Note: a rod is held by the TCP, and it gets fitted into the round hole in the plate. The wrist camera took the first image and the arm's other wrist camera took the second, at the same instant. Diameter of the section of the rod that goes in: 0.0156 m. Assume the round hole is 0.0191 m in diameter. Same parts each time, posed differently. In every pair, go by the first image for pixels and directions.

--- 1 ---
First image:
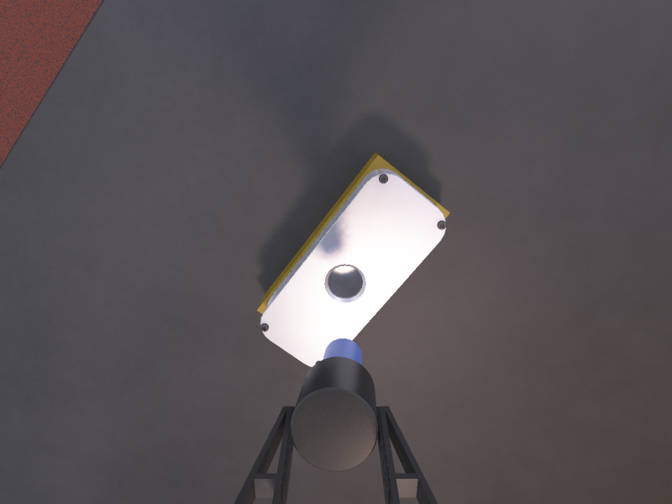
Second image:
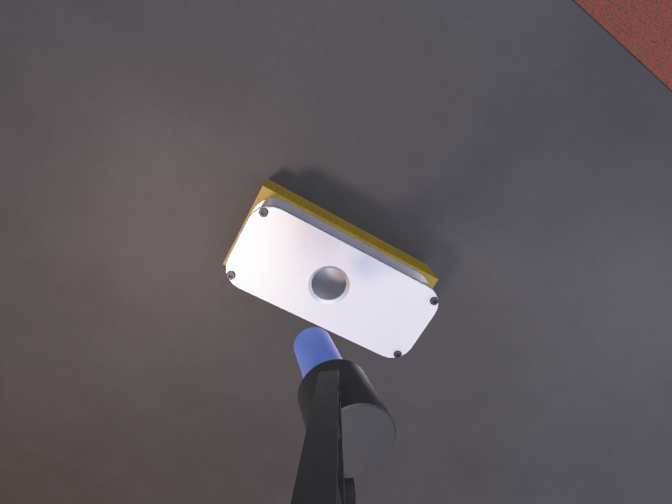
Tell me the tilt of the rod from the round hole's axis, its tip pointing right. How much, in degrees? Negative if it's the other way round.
2
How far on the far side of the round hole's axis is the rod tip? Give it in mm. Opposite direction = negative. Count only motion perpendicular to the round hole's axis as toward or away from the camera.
9.5
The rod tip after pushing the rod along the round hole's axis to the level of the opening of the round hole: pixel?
(344, 299)

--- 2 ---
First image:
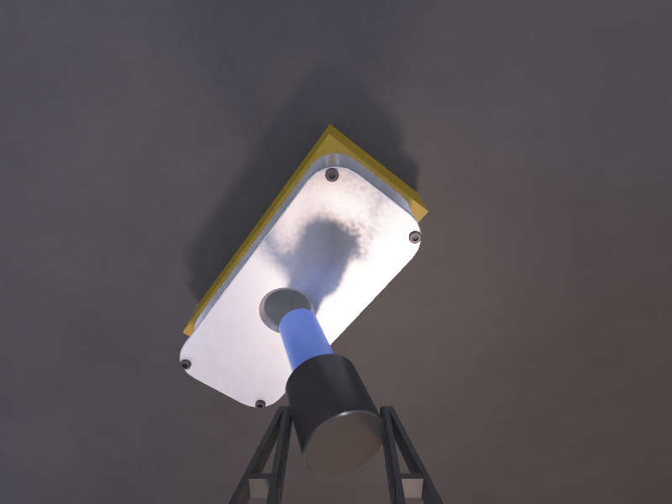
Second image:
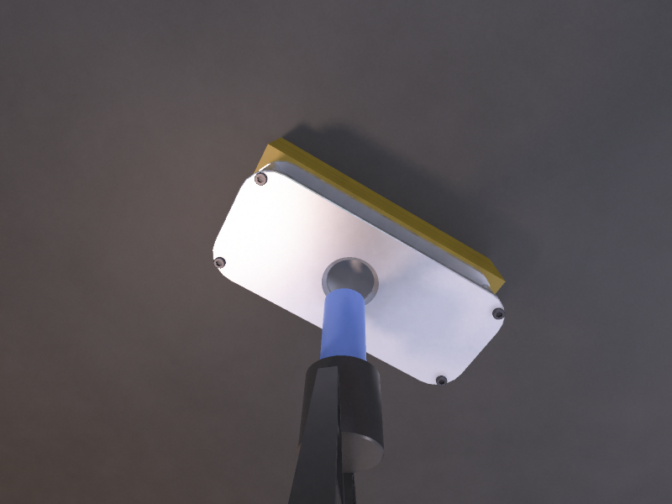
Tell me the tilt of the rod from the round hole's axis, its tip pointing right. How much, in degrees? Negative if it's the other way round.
-17
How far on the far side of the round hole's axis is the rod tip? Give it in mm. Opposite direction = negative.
1.6
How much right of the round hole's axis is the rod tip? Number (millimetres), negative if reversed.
4.9
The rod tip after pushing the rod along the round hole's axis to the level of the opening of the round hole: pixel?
(298, 316)

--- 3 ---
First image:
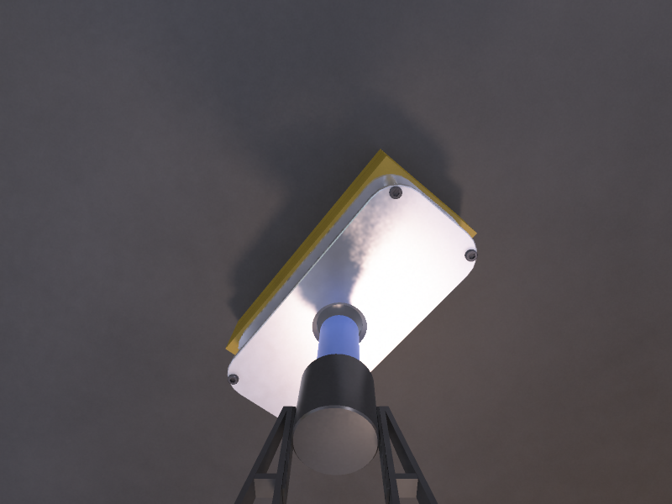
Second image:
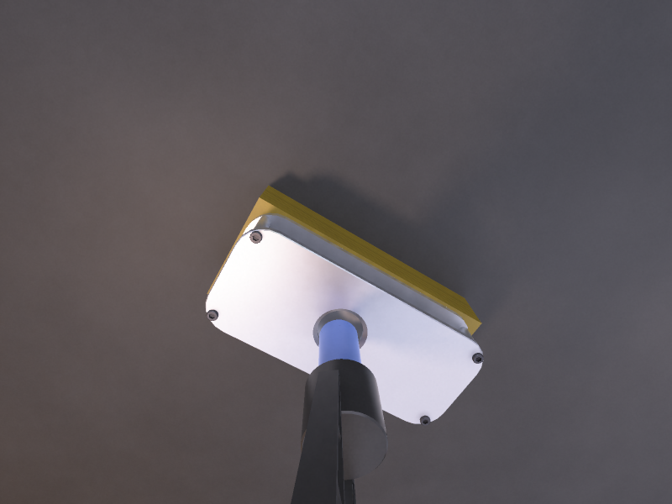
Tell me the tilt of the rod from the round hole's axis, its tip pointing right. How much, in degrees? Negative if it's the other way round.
1
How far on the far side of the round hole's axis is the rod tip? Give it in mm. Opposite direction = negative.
0.8
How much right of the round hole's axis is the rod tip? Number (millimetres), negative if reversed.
-0.1
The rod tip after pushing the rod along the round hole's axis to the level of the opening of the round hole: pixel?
(339, 328)

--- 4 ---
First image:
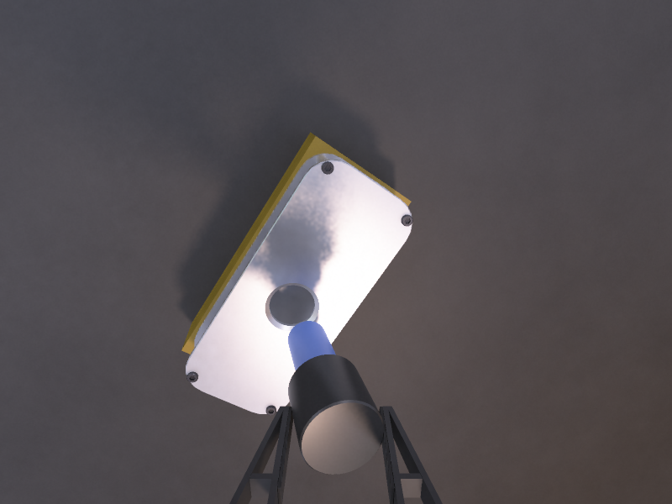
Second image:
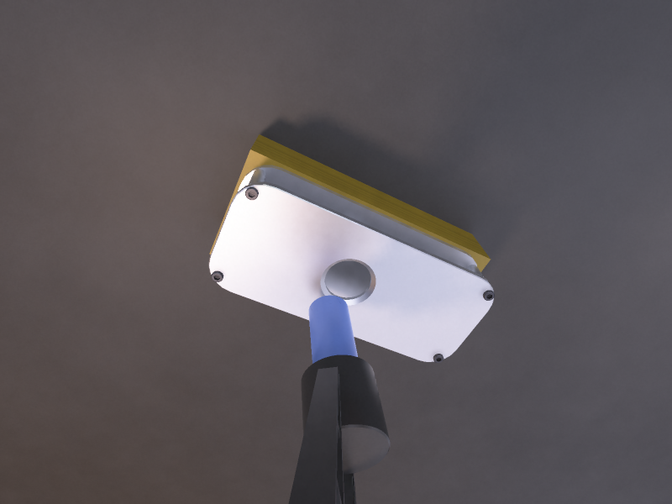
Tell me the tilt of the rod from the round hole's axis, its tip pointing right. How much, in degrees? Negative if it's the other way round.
-6
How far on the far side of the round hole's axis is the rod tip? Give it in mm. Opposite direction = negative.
9.5
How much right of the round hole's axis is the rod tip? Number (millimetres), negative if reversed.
4.2
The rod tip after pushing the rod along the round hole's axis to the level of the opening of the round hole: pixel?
(304, 326)

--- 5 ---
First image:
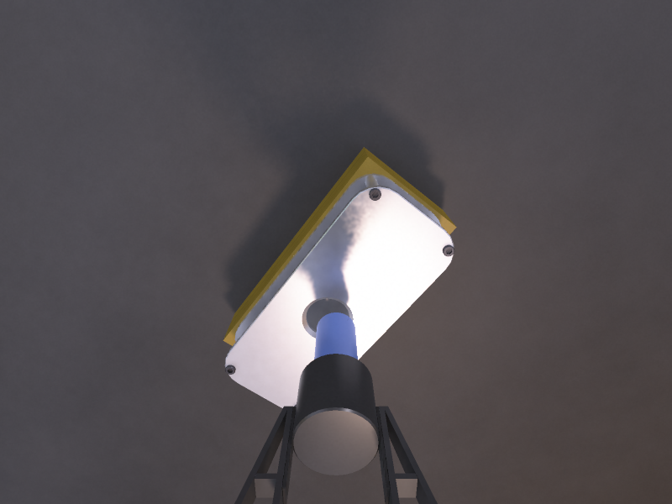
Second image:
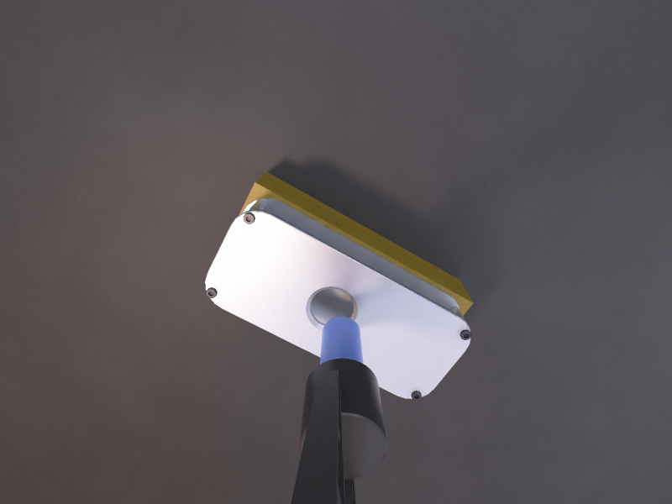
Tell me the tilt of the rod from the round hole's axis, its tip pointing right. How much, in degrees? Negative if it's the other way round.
0
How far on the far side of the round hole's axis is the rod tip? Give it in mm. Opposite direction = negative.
-4.1
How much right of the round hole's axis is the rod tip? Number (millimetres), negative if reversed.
3.6
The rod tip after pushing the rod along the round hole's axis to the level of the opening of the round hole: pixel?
(336, 311)

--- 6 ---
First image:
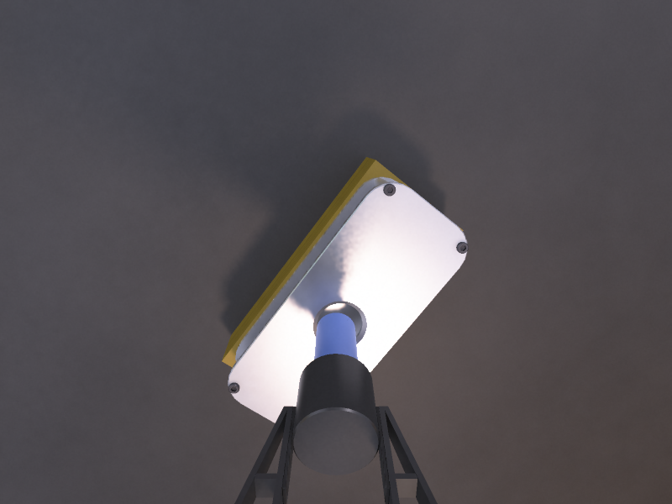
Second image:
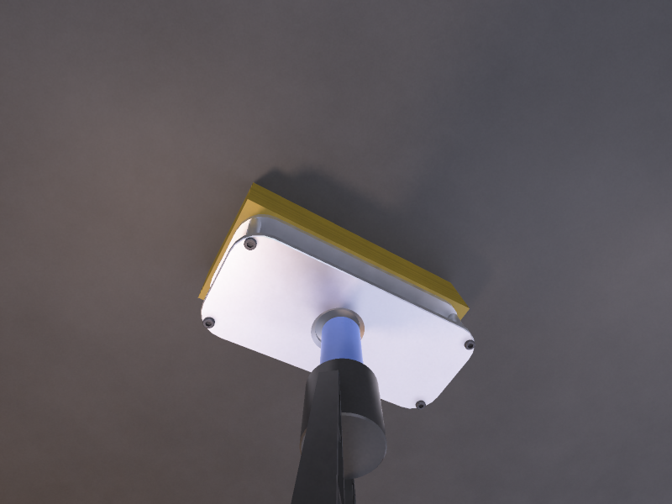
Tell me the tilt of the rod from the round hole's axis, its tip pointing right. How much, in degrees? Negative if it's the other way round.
5
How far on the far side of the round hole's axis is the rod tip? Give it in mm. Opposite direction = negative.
-1.5
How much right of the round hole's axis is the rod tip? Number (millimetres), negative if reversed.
-1.8
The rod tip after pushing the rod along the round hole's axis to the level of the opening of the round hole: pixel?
(335, 323)
